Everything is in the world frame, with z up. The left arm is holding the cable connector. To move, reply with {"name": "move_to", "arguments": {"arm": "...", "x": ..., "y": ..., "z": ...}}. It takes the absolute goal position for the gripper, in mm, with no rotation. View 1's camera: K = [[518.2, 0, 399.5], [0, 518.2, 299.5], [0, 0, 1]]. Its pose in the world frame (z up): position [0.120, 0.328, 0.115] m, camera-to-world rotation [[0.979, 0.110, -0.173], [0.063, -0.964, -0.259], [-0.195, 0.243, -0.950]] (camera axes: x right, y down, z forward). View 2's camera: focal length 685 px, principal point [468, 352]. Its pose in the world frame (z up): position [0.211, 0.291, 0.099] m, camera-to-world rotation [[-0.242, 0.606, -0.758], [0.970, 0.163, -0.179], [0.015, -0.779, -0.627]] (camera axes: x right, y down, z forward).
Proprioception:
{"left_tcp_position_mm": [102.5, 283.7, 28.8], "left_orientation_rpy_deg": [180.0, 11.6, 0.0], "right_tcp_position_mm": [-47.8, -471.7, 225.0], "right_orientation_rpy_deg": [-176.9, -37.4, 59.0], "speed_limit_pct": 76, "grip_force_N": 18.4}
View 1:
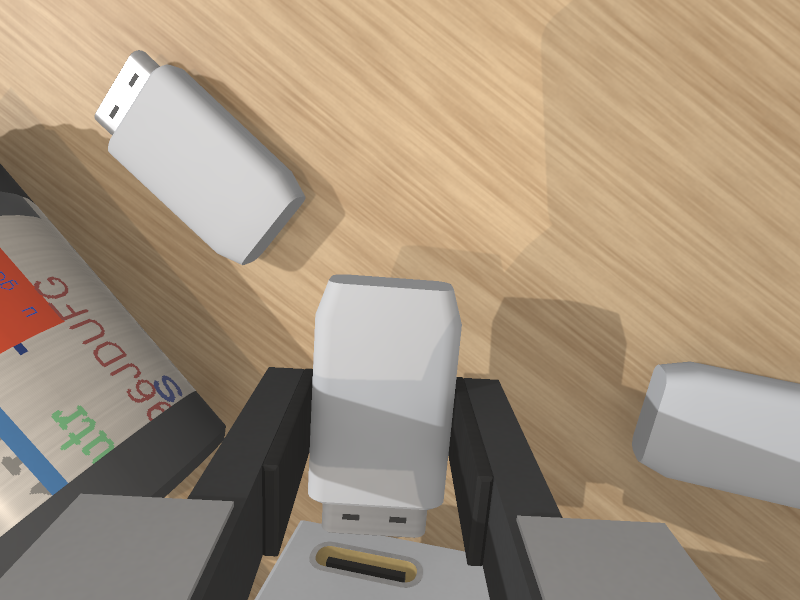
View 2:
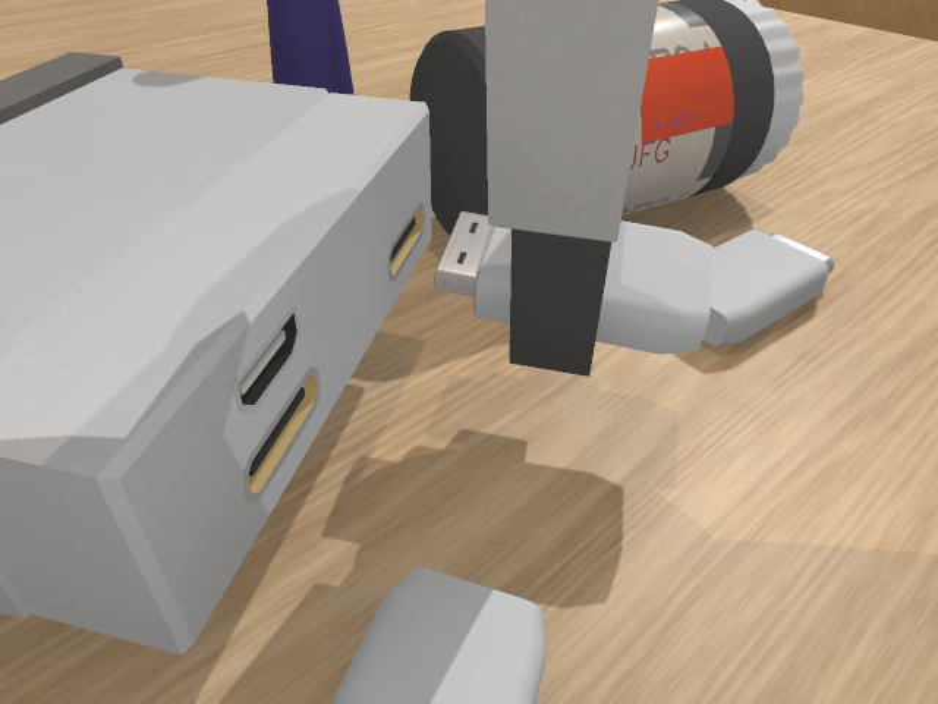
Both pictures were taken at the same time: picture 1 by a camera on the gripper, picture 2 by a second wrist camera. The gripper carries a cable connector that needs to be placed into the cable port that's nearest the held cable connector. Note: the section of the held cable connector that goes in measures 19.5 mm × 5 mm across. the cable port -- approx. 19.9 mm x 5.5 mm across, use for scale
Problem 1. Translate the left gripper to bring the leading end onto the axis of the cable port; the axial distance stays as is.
{"name": "move_to", "arguments": {"arm": "left", "x": 101.4, "y": 283.7, "z": 28.8}}
